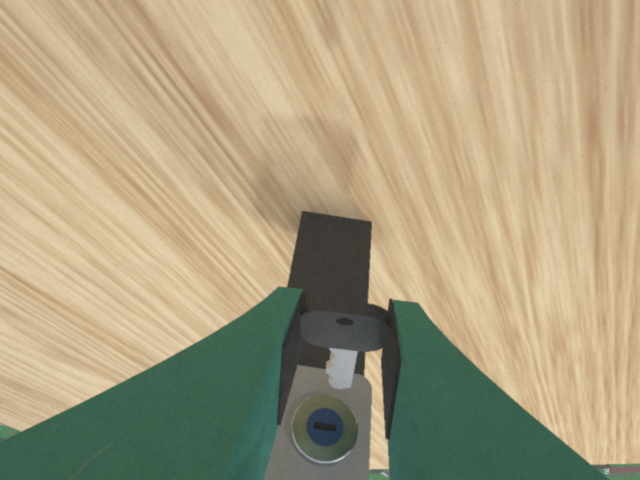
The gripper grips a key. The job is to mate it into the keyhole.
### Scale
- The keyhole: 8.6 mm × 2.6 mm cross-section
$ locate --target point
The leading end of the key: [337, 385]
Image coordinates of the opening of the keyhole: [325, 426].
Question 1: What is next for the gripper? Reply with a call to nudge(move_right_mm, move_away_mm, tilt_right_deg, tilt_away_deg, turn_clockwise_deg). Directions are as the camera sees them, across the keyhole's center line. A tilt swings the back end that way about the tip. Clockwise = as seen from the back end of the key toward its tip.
nudge(0.3, -0.7, 4, 7, -1)

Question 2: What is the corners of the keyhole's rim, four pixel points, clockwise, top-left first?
[314, 421], [336, 424], [336, 431], [313, 428]

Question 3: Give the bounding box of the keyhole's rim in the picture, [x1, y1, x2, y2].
[313, 421, 336, 431]

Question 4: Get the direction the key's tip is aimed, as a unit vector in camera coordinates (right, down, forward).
[-0.01, 0.57, 0.82]

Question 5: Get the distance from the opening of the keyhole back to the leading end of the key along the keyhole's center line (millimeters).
36.1

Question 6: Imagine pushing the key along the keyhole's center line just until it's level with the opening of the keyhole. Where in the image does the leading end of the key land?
[324, 424]

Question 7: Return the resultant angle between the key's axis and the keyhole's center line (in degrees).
8
